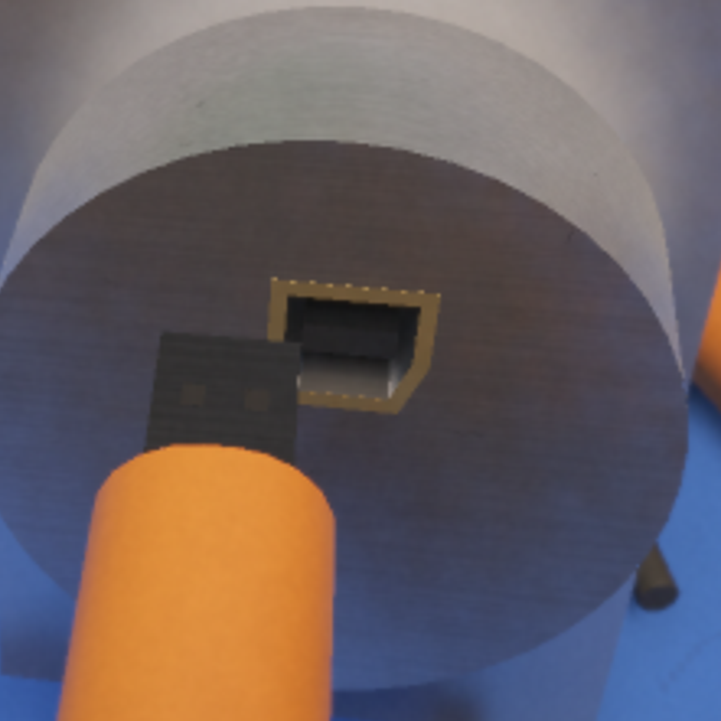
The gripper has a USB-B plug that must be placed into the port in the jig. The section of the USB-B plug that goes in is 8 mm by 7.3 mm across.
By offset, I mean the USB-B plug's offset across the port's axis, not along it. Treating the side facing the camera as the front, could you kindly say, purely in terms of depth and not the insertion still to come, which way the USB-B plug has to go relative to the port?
Toward the back
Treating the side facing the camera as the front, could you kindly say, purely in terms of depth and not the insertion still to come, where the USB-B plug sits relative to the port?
In front of it
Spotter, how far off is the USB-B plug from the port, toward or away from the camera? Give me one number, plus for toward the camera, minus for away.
+8.2 mm
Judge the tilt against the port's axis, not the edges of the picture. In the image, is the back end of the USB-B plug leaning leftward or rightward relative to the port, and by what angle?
Rightward, 3°
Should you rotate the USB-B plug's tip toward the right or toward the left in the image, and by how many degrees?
Toward the right, 3°
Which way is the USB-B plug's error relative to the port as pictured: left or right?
Left
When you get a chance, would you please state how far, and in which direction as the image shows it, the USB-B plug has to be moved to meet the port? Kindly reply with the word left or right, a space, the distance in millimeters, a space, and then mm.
right 7.2 mm
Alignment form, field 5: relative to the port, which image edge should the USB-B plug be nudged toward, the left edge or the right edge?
Right edge
